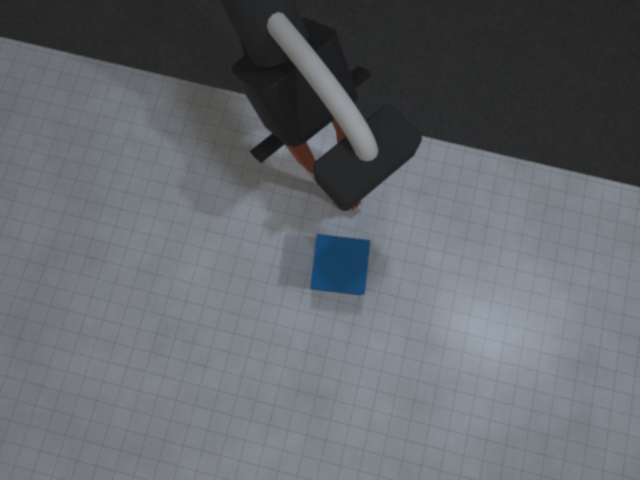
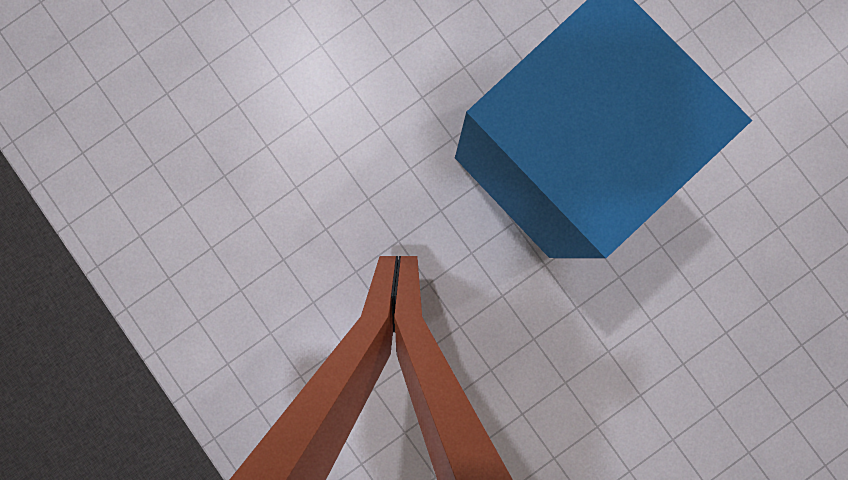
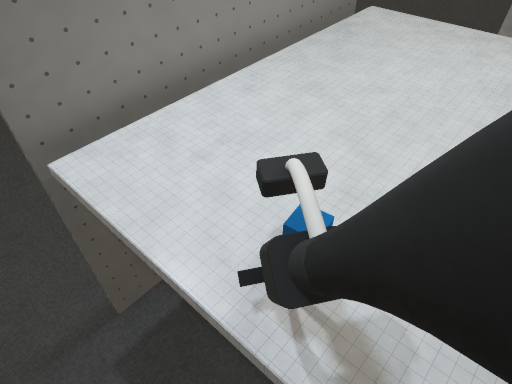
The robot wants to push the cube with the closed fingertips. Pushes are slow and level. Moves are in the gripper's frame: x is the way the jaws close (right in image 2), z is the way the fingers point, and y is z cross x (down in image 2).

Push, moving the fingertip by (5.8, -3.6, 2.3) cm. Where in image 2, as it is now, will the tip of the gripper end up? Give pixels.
(574, 146)

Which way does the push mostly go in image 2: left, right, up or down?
right

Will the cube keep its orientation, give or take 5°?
Yes.

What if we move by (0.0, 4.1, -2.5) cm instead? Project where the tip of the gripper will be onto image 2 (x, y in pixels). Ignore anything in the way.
(398, 419)

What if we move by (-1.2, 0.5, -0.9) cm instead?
(359, 301)
